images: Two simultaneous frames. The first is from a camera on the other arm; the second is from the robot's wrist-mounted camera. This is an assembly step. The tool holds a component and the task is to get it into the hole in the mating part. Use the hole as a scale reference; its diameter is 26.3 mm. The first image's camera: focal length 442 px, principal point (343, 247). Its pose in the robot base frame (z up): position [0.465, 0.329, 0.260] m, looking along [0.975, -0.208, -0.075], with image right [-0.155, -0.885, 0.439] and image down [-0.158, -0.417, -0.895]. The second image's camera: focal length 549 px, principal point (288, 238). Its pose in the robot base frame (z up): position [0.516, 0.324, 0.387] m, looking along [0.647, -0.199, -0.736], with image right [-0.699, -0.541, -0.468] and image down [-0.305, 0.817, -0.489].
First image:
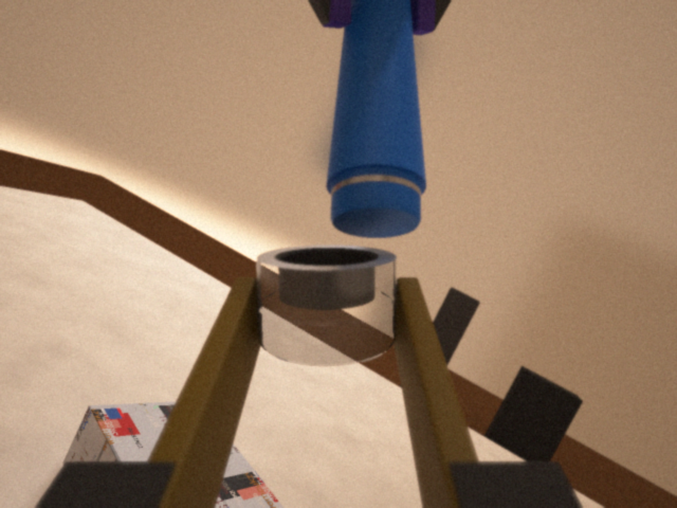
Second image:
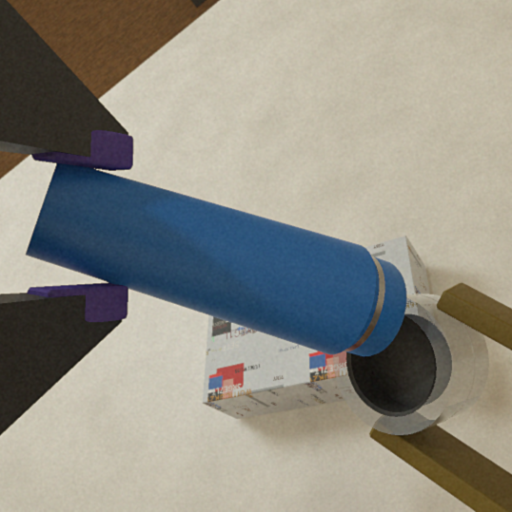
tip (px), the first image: (375, 224)
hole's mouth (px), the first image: (326, 255)
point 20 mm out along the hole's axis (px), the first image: (326, 181)
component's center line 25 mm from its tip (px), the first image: (376, 146)
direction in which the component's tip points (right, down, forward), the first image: [-0.03, 0.95, -0.30]
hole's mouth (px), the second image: (388, 363)
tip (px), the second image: (376, 308)
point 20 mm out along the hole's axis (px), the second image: (346, 371)
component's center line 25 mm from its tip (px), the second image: (294, 283)
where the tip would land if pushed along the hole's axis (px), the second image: (391, 308)
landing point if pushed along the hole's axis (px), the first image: (375, 251)
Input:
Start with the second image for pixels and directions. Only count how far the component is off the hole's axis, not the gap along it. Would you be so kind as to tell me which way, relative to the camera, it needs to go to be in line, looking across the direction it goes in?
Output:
Away from the camera
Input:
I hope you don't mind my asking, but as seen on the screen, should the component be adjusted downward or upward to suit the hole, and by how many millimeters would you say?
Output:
Downward, 15 mm
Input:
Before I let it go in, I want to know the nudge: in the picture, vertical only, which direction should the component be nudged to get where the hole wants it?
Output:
Down
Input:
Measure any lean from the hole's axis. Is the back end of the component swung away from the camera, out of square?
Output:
Yes
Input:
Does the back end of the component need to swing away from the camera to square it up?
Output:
No
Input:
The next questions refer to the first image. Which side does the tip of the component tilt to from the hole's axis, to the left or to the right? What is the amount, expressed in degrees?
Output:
1° left
